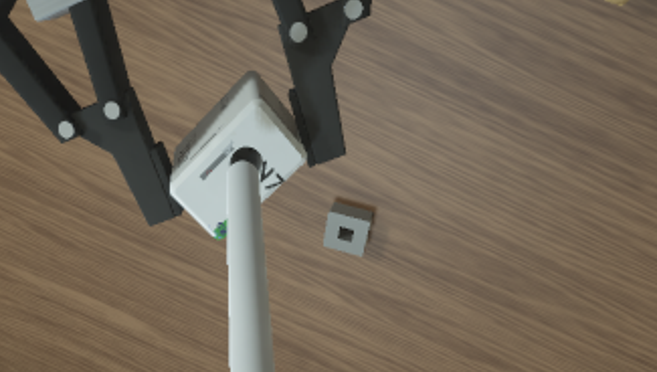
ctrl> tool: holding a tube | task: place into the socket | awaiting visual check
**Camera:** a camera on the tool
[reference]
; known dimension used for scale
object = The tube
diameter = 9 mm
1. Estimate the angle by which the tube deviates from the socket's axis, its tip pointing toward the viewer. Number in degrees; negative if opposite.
8.6

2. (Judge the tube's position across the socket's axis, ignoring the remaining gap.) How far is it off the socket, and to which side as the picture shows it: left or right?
1.5 mm to the left

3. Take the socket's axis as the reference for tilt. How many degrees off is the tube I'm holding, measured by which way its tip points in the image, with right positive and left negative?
1.6°
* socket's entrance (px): [246, 164]
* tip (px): [242, 176]
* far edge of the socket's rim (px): [248, 181]
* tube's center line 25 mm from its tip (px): [244, 224]
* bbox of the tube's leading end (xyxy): [226, 161, 258, 192]
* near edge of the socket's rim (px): [244, 146]
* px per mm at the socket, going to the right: 3.5
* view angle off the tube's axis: 26.4°
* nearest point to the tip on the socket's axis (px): [247, 176]
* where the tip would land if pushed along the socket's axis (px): [241, 164]
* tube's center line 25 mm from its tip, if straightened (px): [245, 209]
